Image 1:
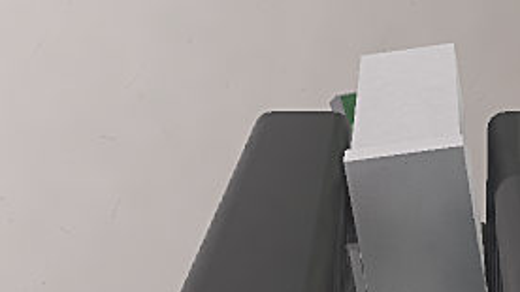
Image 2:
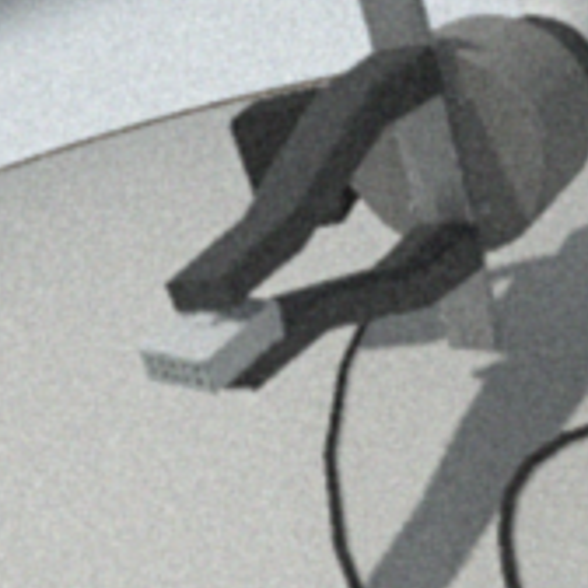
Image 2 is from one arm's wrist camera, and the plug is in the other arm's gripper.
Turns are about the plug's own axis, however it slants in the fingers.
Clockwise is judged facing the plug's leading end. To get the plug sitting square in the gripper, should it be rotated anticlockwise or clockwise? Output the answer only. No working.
anticlockwise
